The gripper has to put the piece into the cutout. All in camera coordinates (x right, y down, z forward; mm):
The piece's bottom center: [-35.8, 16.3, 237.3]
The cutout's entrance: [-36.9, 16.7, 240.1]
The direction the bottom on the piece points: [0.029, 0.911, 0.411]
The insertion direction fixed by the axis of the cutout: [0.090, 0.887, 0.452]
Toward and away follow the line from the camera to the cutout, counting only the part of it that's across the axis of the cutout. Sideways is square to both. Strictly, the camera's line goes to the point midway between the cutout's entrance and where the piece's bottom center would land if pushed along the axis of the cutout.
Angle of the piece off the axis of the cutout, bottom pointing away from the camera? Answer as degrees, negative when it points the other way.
-2
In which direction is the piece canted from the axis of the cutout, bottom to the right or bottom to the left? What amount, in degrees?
4° left
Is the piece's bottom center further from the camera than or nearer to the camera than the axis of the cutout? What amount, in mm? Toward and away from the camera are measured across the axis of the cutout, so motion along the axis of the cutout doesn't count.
2.5 mm nearer
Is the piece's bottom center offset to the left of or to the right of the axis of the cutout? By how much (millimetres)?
0.7 mm right
